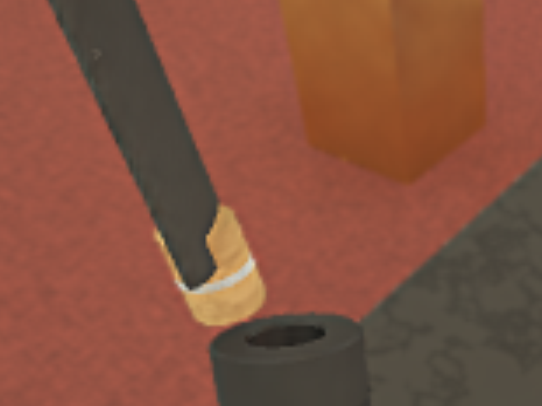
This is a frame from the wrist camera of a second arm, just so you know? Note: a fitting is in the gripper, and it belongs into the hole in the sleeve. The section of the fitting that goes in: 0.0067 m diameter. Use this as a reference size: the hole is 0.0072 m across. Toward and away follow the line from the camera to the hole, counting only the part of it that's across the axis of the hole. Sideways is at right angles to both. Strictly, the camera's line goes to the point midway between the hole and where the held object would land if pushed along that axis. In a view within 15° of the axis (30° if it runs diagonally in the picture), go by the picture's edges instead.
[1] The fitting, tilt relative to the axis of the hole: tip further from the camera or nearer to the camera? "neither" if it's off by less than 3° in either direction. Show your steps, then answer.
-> If it were straight, the fitting would be seen about 74° from end-on
It's seen about 59° from end-on
Its tail end leans 74 - 59 = 15° nearer to the camera, so its tip points further from the camera
So: further
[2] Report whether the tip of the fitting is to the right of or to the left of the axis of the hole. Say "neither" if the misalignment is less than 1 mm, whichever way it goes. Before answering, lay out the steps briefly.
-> Tip at (230, 304), hole at (287, 333)
Gap along the axis ≈ 3.6 mm
Pushed straight in, it lands at (236, 341)
Its miss has a component of 51.0 px to the left
Scale that way ≈ 11.07 px/mm
Offset = 51.0 / 11.07 = 4.6 mm
So: left
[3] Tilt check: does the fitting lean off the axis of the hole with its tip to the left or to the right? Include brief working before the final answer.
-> Tip at (230, 304)
20 mm back along its center line: (140, 103)
If it were straight, that would be at (194, 83)
The difference has a component of 53.4 px to the left
At about 13.26 px/mm, that's 53.4 / 13.26 = 4.0 mm
Its tail end leans asin(4.0 / 20) = 12° that way, so its tip points to the right
So: right
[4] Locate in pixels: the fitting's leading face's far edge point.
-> (226, 287)
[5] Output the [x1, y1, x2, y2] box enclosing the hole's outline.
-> [248, 322, 325, 346]
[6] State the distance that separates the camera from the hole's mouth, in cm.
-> 9.0 cm
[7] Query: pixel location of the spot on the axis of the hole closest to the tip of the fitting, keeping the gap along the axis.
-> (282, 297)
